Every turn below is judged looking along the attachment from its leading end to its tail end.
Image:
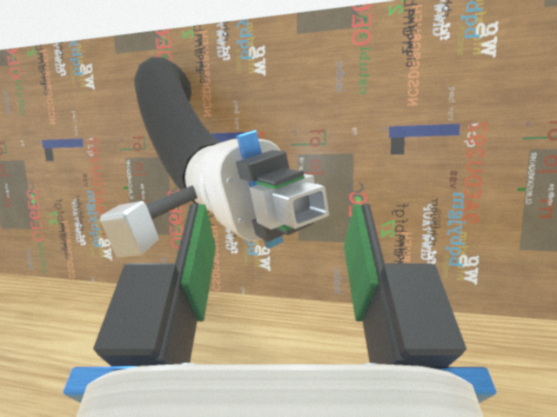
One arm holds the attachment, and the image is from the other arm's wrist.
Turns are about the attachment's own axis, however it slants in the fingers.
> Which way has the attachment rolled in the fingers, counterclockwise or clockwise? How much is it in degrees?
3 degrees clockwise
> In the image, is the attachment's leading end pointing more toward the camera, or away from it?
Toward
